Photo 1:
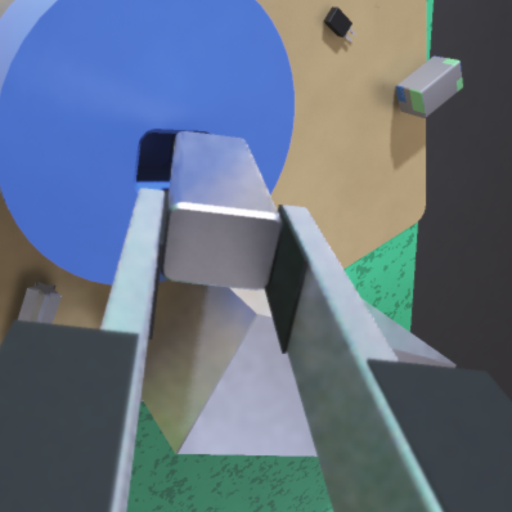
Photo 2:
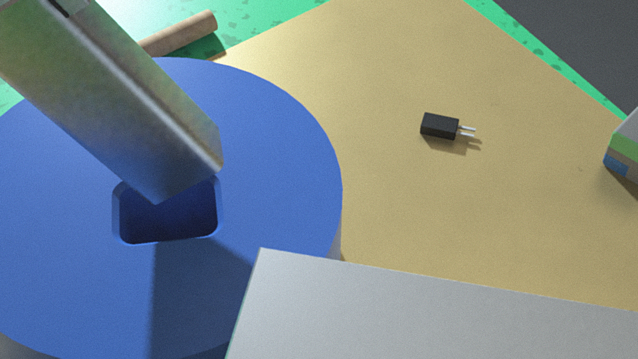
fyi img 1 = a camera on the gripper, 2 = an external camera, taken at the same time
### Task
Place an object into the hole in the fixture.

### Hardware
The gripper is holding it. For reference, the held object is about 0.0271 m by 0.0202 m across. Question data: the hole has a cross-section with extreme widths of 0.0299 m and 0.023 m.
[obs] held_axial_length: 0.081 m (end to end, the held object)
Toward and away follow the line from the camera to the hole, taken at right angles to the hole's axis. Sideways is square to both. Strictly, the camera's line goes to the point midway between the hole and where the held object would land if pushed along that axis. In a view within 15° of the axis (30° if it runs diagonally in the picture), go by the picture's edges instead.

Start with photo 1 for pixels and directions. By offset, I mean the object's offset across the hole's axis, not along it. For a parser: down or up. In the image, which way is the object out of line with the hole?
up
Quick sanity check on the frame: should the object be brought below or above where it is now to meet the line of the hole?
Below
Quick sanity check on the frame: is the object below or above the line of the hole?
Above
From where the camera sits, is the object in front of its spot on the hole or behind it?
behind
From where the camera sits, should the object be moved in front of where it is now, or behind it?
in front
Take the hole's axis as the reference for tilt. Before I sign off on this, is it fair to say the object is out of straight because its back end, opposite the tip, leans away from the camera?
No
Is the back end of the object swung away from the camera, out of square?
No
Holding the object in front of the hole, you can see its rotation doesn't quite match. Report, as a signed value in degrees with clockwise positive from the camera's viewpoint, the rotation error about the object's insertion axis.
-2 degrees
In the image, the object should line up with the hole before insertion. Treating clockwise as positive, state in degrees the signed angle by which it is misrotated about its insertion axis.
-2°
